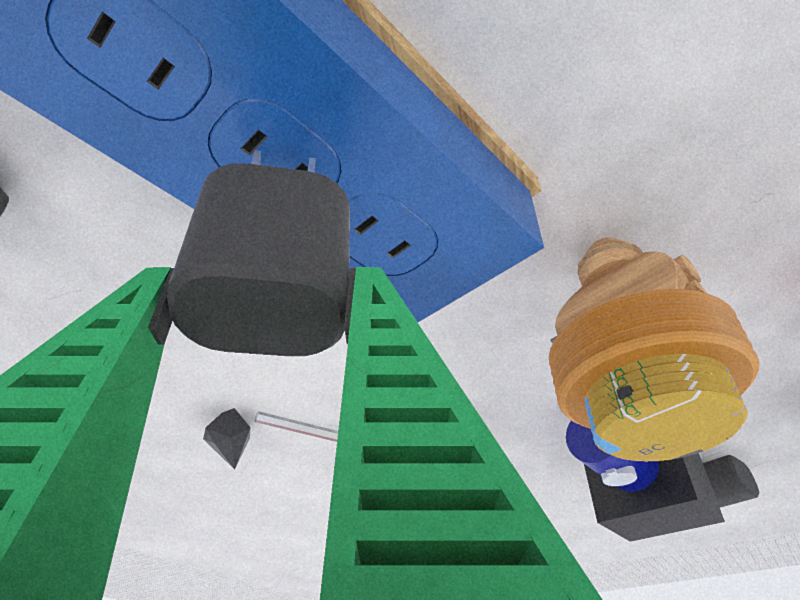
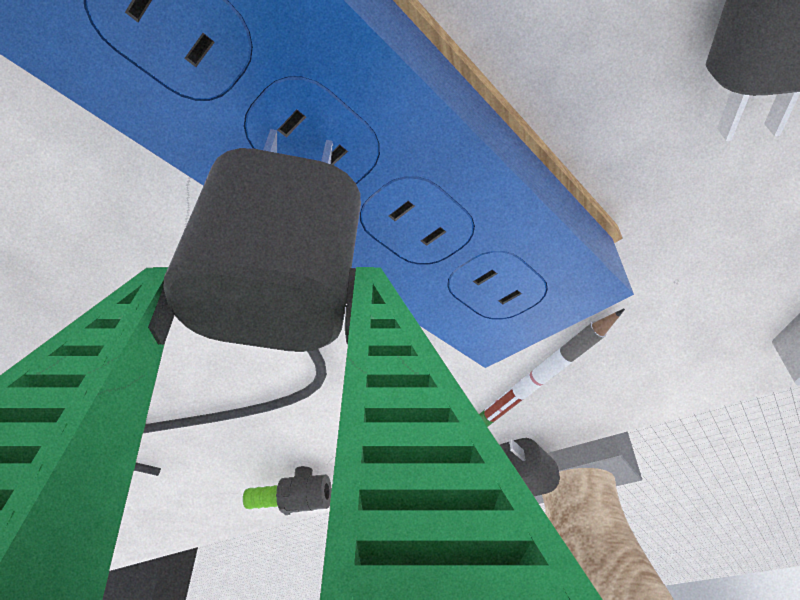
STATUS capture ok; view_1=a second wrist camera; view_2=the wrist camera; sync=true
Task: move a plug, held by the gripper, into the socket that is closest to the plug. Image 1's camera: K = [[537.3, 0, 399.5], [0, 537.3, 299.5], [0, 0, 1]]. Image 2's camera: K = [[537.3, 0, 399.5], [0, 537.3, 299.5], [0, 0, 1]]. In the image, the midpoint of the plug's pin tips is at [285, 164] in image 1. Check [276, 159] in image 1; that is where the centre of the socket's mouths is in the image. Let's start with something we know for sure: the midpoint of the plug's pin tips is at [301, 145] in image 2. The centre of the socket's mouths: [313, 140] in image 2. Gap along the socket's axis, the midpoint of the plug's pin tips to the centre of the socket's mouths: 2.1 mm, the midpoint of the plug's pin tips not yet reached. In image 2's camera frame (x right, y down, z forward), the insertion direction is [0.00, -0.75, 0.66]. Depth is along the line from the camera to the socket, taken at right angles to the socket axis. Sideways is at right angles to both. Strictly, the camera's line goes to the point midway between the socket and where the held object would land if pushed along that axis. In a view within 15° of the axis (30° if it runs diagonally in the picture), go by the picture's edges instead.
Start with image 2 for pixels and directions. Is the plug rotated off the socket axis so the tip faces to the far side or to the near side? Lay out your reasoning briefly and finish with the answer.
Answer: If it were straight, the plug would be seen about 34° from end-on
It's seen about 38° from end-on
Its rear end leans 38 - 34 = 4° to the far side, so its tip points to the near side
So: near side
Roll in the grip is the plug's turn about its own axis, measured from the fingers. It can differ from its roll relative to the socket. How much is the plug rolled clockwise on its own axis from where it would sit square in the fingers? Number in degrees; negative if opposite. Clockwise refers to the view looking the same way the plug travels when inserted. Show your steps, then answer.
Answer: Across its tip, its midline runs from [270, 139] to [331, 151]
Square in the fingers, that would run from [271, 144] to [331, 146]
So it's rolled about 11° clockwise
So: 11
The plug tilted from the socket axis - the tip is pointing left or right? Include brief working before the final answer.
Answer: Tip at [301, 145]
30 mm back along its center line: [276, 236]
If it were straight, that would be at [283, 231]
The difference has a component of 6.4 px left
At about 5.2 px/mm, that's 6.4 / 5.2 = 1.2 mm
Its rear end leans asin(1.2 / 30) = 2° that way, so its tip points right
So: right
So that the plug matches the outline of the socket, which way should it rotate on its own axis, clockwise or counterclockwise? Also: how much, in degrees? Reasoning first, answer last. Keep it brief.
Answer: Across its tip, its midline runs from [270, 139] to [331, 151]
Matched to the socket, that would run from [276, 125] to [325, 163]
So it's rolled about 35° counterclockwise
So: 35 degrees clockwise
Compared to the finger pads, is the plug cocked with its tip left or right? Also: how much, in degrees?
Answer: 3 degrees right
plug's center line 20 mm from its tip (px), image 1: [276, 216]
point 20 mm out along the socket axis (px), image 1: [262, 212]
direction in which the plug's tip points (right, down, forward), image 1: [-0.05, -0.73, 0.69]
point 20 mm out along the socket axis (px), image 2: [303, 193]
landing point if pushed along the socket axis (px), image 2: [302, 140]
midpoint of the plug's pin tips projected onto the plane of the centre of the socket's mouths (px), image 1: [286, 159]
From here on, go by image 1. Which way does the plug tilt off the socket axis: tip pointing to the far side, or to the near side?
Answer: far side
